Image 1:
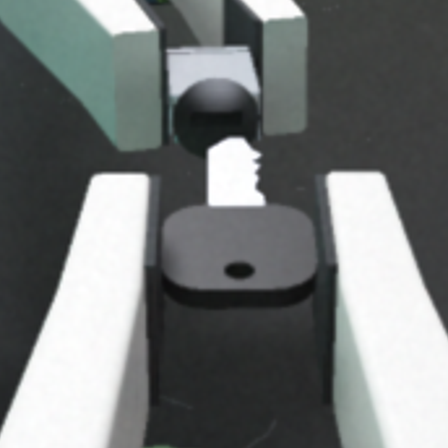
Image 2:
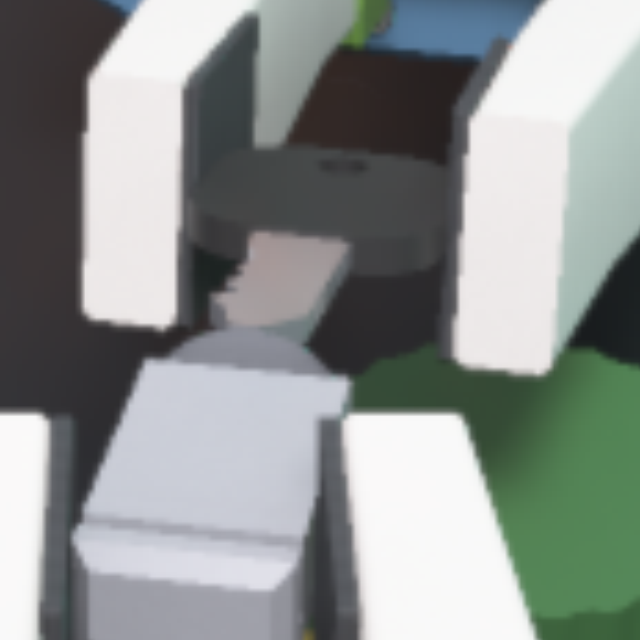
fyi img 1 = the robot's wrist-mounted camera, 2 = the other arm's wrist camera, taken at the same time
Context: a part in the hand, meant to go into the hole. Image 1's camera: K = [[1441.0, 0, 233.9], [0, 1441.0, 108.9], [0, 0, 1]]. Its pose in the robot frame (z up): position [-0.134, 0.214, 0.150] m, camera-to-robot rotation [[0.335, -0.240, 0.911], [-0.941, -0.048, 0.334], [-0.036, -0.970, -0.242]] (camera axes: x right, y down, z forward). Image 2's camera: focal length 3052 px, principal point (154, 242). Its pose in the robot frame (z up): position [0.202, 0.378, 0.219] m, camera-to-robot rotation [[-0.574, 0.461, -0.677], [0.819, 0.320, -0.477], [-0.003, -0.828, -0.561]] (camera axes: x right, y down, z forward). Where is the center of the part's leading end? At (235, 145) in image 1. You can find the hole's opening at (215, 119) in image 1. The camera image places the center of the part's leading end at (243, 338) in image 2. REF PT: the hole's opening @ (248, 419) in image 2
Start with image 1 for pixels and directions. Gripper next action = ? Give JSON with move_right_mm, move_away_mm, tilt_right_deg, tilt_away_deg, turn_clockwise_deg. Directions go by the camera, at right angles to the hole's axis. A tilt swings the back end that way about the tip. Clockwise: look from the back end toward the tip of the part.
{"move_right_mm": -2.2, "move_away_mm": -0.4, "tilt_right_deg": 5, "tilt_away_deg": -6, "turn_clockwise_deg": 0}
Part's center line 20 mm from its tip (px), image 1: (237, 218)
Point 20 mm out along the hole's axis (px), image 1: (224, 170)
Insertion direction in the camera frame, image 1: [-0.07, -0.35, 0.93]
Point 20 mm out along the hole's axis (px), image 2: (295, 281)
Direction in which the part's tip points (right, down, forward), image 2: [-0.25, 0.33, -0.91]
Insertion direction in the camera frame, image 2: [-0.20, 0.45, -0.87]
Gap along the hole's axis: 11 mm
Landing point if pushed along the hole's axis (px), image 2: (215, 416)
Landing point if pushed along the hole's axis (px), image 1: (230, 119)
